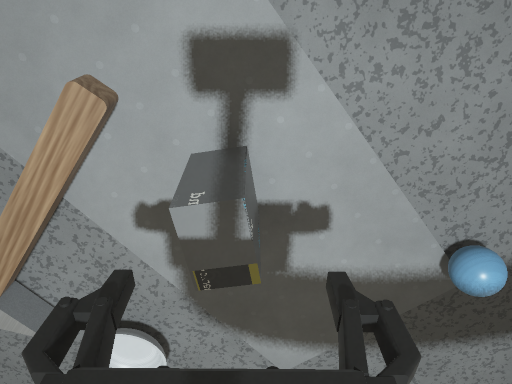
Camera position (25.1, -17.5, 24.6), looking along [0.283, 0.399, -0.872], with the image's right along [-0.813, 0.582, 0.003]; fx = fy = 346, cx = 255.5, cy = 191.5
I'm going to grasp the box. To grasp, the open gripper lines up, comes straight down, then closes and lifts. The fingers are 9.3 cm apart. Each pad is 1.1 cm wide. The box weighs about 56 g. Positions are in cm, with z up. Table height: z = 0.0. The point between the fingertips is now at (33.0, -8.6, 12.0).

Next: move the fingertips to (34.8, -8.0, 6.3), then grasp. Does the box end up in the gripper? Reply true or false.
true

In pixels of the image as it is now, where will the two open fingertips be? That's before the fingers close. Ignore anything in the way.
(147, 233) and (290, 235)

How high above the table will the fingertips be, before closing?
6.3 cm

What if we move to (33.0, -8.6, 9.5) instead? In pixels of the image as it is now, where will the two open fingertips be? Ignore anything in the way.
(148, 245) and (318, 246)

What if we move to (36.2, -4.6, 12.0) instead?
(144, 347) and (312, 348)

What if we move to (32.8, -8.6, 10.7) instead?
(145, 256) and (325, 258)

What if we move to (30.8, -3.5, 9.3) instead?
(236, 281) and (393, 282)
